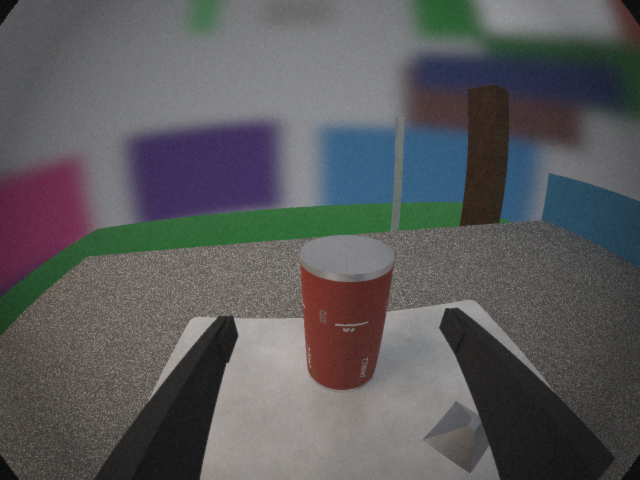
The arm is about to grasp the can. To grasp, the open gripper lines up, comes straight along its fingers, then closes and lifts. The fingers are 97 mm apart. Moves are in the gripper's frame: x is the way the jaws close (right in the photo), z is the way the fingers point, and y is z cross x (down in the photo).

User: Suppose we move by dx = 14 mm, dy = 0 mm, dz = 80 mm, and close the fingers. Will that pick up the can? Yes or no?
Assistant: Yes

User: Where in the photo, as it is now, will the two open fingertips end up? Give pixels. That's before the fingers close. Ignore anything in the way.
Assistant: (285, 254) and (412, 251)
